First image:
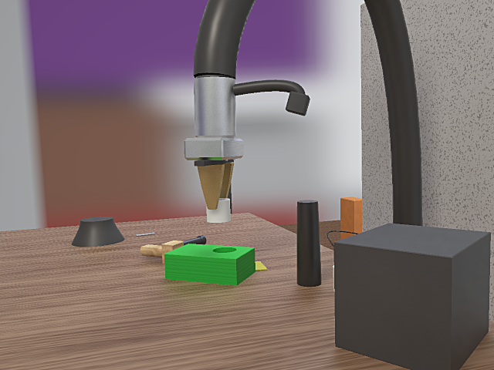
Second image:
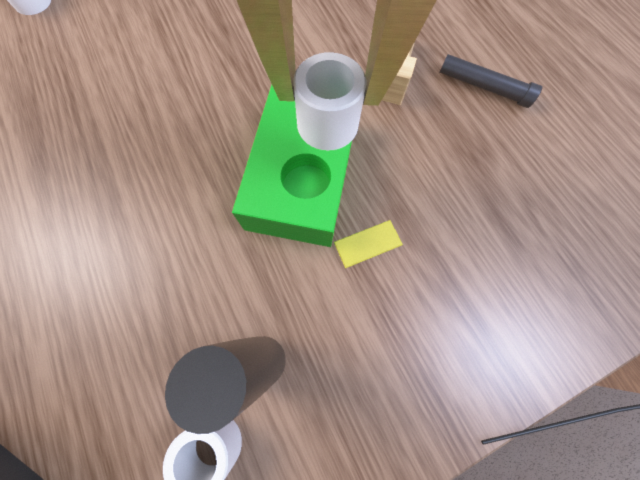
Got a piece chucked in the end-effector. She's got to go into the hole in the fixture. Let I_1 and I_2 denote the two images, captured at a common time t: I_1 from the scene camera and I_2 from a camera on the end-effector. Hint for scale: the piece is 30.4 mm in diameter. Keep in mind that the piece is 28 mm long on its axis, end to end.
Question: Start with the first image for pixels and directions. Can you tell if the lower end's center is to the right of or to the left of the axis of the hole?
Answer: left

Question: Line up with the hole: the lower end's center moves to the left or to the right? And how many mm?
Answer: right, 6 mm
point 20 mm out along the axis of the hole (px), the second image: [304, 156]

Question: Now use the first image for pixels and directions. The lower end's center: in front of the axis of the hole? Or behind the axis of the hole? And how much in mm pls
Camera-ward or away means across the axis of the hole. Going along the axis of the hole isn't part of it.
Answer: behind, 14 mm
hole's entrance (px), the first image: [224, 250]
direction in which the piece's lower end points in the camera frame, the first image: [0.03, 0.99, 0.10]
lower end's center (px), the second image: [327, 124]
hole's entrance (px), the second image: [305, 175]
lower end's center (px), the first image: [218, 220]
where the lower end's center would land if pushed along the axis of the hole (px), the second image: [325, 162]
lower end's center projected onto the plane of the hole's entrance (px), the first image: [219, 247]
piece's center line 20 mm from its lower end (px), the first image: [218, 205]
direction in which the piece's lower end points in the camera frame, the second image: [-0.01, 0.30, 0.95]
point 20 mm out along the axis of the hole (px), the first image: [224, 234]

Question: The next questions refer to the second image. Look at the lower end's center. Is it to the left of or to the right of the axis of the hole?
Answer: right

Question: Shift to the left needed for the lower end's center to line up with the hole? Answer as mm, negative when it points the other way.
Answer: 12

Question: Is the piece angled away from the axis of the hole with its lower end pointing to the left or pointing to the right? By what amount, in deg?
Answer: 0°
